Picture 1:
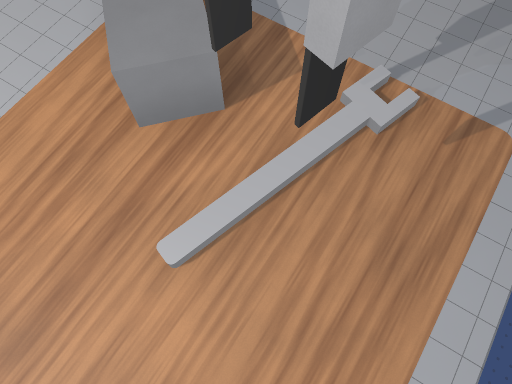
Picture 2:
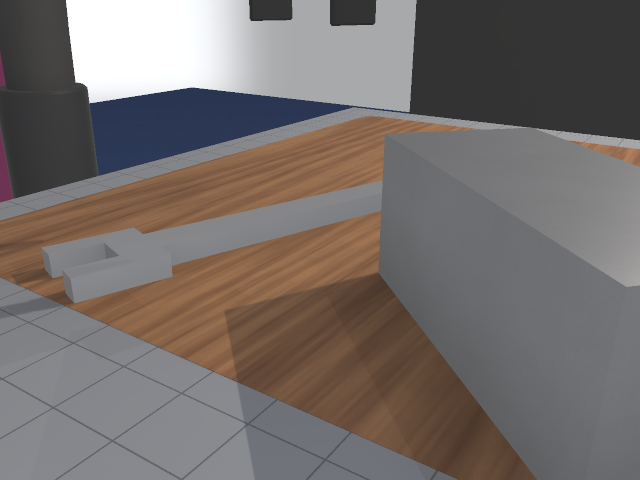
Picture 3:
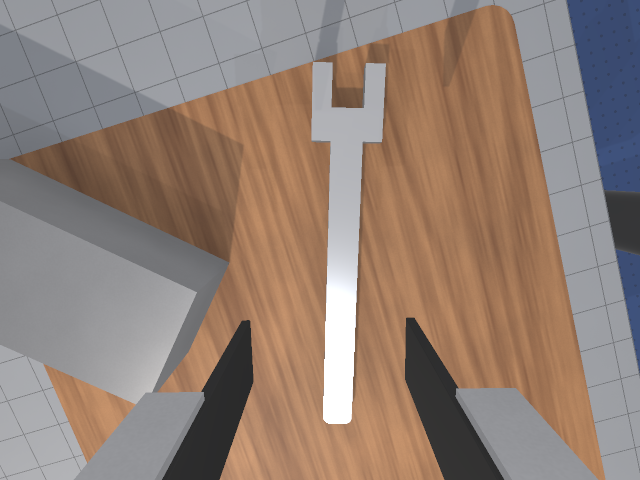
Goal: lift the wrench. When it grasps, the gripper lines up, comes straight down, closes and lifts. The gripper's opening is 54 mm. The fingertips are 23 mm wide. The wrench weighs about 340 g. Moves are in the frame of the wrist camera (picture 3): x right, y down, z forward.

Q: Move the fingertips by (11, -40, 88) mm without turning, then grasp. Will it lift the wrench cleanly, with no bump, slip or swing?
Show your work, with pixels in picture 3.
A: Open fingertips: (298, 238) and (390, 236)
Their height above the table: 5 mm
Way in: clear.
The fingers overlap it by 5 mm from their tips.
Width at the pads: 18 mm
Once gripped, the pads press on it head-on.
Weight: about 340 g
Center of mass: (342, 239), 1 mm horizontally from the middle of where it's gripped
The pads can hold that.
Answer: Yes.

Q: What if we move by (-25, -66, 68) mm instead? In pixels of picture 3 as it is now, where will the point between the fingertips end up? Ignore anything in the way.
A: (278, 188)

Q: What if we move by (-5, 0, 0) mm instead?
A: (313, 349)

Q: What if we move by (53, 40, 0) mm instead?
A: (479, 463)

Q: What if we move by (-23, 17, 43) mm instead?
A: (276, 360)

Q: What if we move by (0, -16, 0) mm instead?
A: (328, 303)

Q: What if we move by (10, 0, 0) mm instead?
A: (357, 349)

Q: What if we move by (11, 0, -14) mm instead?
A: (363, 362)

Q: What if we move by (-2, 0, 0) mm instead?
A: (323, 349)
